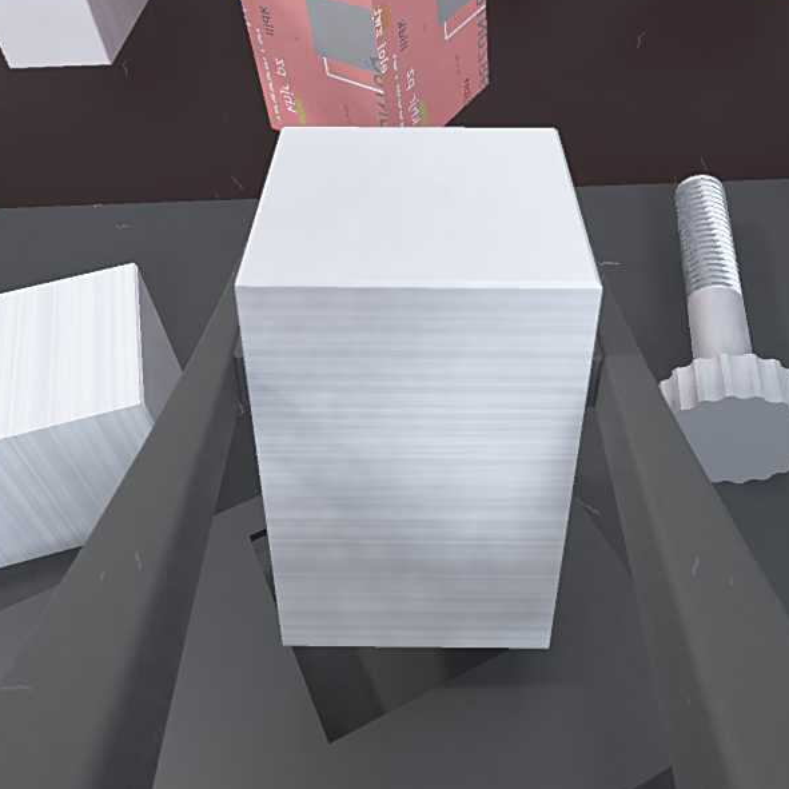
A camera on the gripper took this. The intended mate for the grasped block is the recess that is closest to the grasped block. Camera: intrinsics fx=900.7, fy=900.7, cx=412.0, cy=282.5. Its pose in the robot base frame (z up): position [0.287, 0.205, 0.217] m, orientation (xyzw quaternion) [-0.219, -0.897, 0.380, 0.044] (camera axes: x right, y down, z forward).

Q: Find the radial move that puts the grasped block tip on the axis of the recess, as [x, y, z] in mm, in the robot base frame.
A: [6.4, -1.3, 0.0]
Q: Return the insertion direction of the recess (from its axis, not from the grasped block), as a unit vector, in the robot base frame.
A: [0.00, 0.00, -1.00]
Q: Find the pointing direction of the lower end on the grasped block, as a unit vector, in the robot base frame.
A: [0.16, 0.13, -0.98]
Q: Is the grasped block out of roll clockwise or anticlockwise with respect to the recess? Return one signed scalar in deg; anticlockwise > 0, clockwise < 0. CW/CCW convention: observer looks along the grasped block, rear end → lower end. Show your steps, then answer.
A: Across its lower end, its midline runs from (301, 541) to (531, 543)
Matched to the recess, that would run from (307, 583) to (515, 505)
So it's rolled about 25° clockwise
So: -25
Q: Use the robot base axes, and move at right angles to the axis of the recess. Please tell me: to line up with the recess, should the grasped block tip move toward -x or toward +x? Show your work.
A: Move to the right ≈ -6.6 mm, along [-0.97, 0.26, 0.00]
Move further from the camera ≈ -0.4 mm, along [-0.26, -0.97, 0.00]
x: -6.6 × -0.97 + -0.4 × -0.26 = 6.5 mm
So: +x
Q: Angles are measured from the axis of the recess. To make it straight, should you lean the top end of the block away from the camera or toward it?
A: toward
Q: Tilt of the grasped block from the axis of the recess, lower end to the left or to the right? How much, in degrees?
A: left, 7°
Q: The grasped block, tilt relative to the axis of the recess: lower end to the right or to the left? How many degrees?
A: left, 7°
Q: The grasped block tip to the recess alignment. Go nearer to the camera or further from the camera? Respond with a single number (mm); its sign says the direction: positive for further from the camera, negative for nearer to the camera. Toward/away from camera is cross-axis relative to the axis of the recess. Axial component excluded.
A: -0.4
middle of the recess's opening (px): (393, 578)
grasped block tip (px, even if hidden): (416, 542)
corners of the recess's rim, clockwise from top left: (249, 535), (443, 447), (553, 626), (328, 744)
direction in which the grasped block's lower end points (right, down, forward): [0.00, 0.82, 0.57]
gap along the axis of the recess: 12.9 mm
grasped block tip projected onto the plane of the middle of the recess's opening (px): (421, 570)
